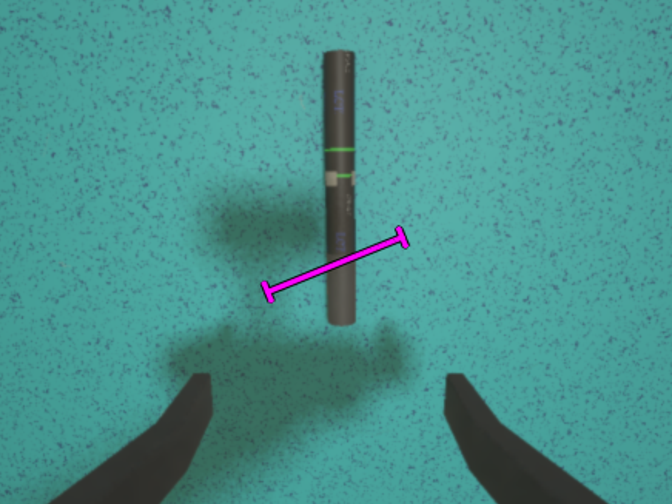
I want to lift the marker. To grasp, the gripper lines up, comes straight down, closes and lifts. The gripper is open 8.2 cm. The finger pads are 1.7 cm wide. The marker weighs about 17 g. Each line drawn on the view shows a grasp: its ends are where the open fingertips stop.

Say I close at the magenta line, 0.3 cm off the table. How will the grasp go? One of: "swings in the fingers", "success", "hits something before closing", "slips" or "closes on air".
success
